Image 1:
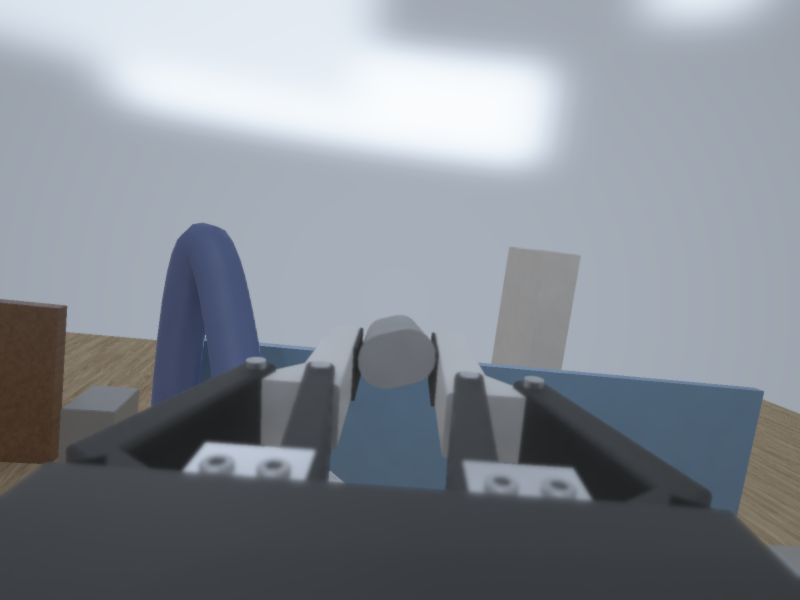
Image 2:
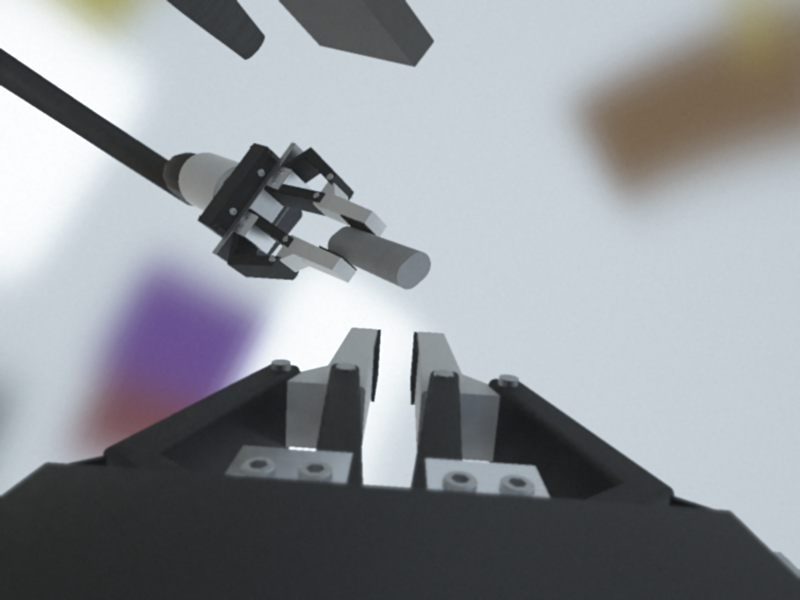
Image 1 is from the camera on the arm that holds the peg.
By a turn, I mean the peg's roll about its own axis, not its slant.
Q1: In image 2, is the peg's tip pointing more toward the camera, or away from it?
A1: Toward
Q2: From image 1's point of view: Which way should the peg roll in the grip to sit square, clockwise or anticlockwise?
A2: Clockwise
